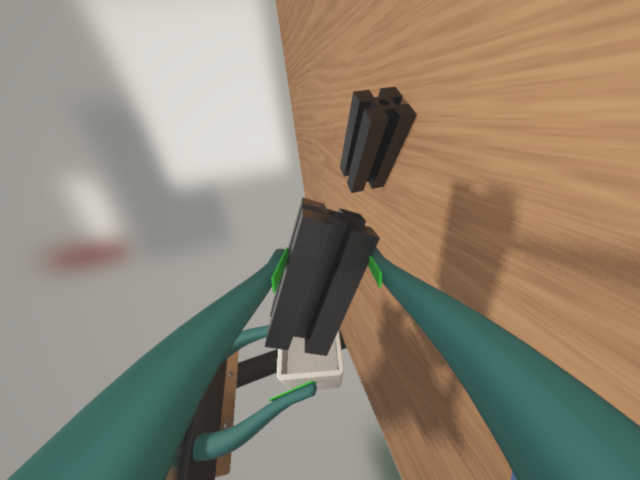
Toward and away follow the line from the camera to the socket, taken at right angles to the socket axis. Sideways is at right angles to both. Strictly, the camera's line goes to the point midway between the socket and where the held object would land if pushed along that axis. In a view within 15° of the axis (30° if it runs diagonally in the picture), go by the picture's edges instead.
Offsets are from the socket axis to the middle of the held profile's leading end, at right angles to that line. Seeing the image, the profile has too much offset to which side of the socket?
The left

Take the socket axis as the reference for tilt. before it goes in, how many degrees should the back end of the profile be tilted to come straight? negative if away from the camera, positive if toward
+18.5°

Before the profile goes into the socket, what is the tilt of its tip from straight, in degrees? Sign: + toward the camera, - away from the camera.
+18.5°

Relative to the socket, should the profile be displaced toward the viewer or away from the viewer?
Toward the viewer

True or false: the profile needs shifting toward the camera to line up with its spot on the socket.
True

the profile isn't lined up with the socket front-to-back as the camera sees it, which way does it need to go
forward, toward the camera

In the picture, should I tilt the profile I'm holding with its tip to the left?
No

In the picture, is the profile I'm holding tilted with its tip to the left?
Yes

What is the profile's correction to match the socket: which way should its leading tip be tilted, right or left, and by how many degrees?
Right, 28.0 degrees

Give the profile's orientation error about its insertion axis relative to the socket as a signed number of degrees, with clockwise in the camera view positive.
2.3°

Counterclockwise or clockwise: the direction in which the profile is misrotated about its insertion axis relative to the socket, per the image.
clockwise

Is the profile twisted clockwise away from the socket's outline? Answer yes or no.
Yes

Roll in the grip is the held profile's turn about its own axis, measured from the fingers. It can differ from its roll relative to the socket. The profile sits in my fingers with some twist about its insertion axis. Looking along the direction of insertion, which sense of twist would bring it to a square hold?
Clockwise

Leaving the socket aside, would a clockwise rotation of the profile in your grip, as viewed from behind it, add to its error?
No
